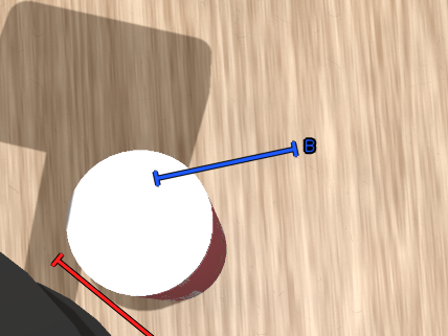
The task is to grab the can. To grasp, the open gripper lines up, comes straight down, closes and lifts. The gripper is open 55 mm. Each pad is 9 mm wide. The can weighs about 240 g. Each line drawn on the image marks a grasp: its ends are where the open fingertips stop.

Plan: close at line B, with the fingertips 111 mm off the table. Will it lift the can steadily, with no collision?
No
